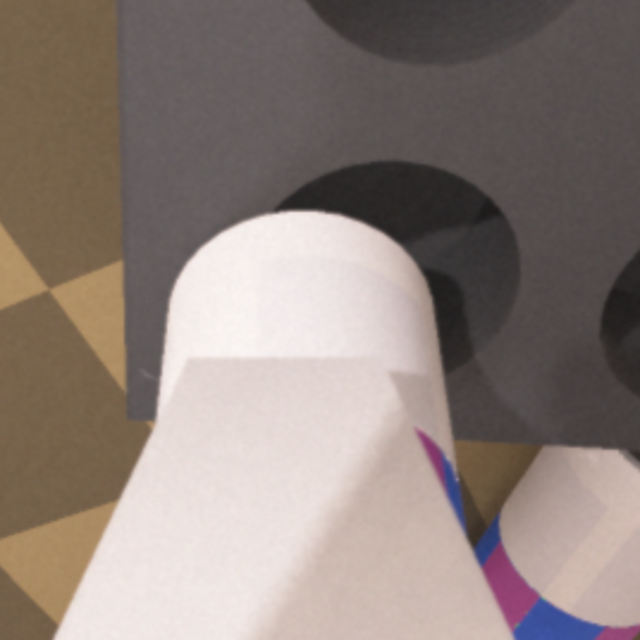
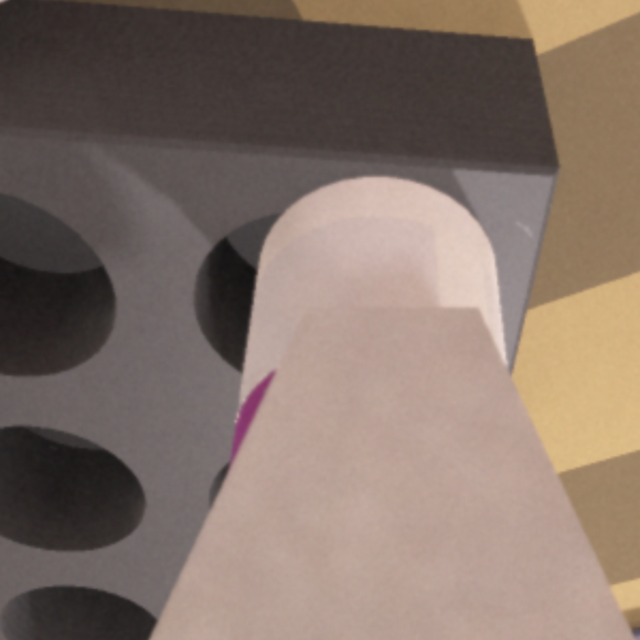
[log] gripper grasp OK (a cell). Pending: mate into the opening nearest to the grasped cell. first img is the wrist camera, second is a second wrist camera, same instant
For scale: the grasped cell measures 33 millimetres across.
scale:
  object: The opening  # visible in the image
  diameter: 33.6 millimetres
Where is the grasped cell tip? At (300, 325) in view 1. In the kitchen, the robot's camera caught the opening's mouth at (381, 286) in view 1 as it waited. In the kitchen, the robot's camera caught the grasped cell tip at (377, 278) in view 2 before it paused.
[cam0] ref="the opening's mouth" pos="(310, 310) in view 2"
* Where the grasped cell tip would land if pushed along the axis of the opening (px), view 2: (377, 278)
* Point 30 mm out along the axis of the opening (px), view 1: (398, 457)

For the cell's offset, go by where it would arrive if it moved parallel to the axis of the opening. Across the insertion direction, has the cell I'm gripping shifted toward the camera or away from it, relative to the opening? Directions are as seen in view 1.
It has shifted away from the camera.
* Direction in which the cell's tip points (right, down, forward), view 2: [0.00, -0.73, 0.68]
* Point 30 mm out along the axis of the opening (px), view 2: (297, 464)
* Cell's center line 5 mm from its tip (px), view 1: (301, 350)
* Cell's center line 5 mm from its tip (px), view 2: (377, 301)
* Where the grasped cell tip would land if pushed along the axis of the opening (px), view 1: (300, 324)
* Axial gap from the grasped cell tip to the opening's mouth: 0.1 mm

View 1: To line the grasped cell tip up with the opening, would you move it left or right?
Right
